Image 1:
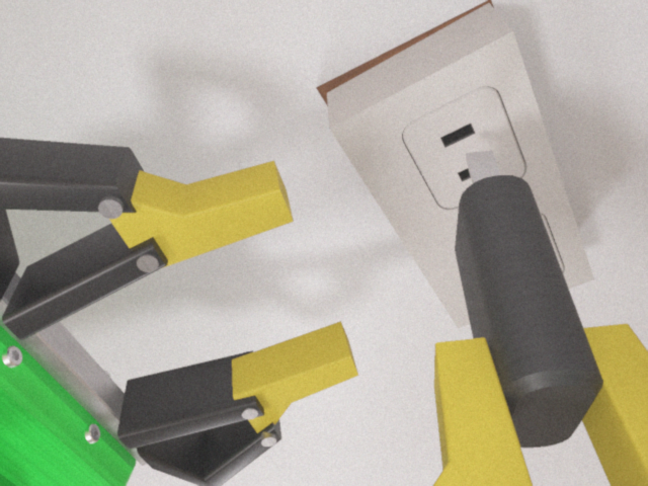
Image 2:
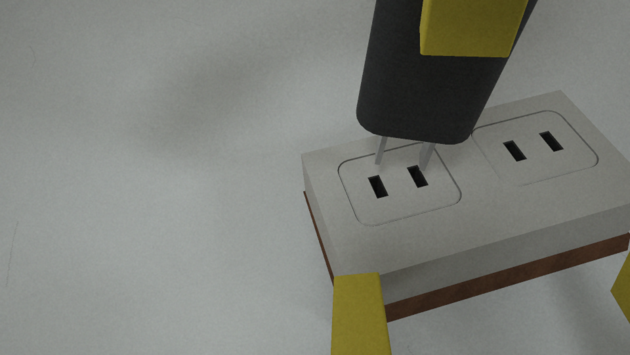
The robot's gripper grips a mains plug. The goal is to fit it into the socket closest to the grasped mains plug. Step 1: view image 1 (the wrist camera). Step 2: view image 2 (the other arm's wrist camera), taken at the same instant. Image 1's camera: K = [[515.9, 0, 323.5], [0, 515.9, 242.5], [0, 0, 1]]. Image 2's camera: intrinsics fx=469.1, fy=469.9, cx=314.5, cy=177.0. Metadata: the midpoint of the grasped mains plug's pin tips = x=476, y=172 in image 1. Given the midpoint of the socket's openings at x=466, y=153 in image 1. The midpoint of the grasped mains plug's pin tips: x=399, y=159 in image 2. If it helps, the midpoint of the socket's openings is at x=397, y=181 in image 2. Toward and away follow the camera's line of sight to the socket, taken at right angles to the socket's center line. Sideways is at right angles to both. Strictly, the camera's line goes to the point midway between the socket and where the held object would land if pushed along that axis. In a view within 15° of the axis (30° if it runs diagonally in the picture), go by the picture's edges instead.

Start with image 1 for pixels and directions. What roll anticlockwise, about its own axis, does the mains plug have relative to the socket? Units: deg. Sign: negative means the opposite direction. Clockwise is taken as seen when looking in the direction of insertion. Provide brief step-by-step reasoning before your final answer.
Across its tip, its midline runs from x=463, y=173 to x=489, y=171
Matched to the socket, that would run from x=464, y=177 to x=488, y=168
So it's rolled about 23° clockwise
So: -23
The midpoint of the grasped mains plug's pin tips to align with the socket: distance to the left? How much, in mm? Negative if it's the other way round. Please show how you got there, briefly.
Tip at x=476, y=172, socket at x=466, y=153
Gap along the axis ≈ 9.5 mm
Pushed straight in, it lands at x=467, y=152
Its miss has a component of 1.5 px to the right
Scale that way ≈ 3.95 px/mm
Offset = 1.5 / 3.95 = 0.4 mm
So: 0.4
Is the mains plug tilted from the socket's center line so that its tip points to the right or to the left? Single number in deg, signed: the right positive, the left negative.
5
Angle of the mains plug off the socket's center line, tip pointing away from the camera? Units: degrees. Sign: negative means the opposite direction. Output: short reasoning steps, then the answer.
If it were straight, the mains plug would be seen about 38° from end-on
It's seen about 43° from end-on
Its back end leans 43 - 38 = 5° further from the camera, so its tip points nearer to the camera
So: -5
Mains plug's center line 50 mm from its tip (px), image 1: x=525, y=348
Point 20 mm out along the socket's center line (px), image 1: x=485, y=198
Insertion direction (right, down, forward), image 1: [-0.03, -0.66, 0.75]
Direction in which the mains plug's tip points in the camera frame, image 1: [0.01, -0.75, 0.66]
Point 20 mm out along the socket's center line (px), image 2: x=403, y=135
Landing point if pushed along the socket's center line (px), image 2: x=397, y=180
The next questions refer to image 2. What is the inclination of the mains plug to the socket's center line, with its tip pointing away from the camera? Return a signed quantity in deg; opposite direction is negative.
2
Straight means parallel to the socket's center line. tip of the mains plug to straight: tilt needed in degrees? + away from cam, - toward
-2°
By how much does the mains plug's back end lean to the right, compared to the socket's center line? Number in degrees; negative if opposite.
7
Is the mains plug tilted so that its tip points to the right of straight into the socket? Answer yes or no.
no
